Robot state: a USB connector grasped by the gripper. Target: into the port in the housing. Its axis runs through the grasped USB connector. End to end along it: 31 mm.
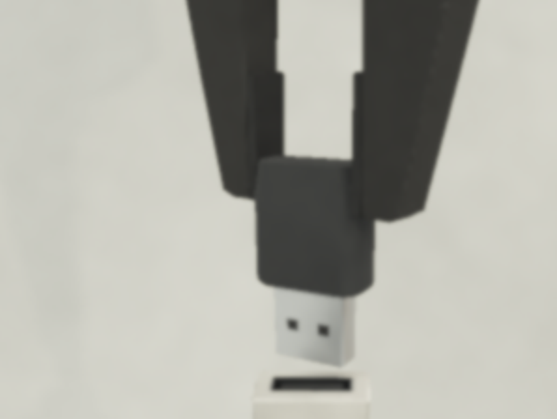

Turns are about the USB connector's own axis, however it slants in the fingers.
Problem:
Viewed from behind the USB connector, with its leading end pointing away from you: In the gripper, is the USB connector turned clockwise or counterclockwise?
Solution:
counterclockwise

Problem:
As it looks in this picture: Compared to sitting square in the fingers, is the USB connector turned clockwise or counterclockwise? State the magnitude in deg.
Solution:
13° counterclockwise
